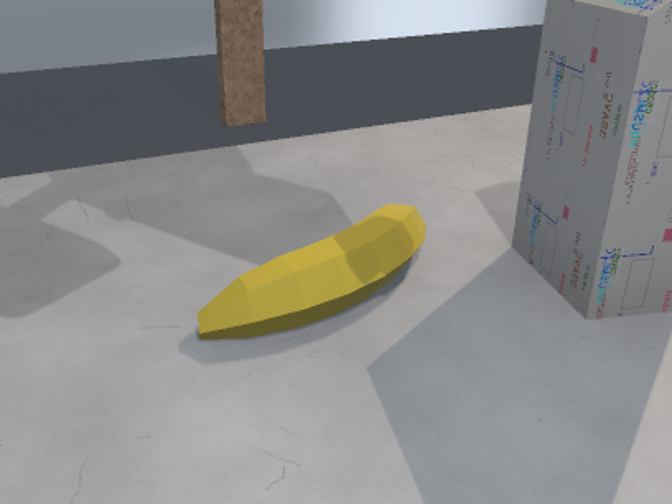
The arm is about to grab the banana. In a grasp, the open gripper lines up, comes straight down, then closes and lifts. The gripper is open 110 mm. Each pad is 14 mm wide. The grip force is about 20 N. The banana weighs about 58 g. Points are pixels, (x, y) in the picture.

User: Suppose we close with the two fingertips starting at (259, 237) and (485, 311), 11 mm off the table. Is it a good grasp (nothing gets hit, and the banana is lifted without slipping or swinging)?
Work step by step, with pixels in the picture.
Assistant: Way in: clear.
The fingers overlap it by 15 mm from their tips.
Width at the pads: 30 mm
Once gripped, the pads press on it about 5° from head-on.
Weight: about 58 g
Center of mass: (345, 263), 5 mm horizontally from the middle of where it's gripped
The pads can hold that.
Answer: Yes.
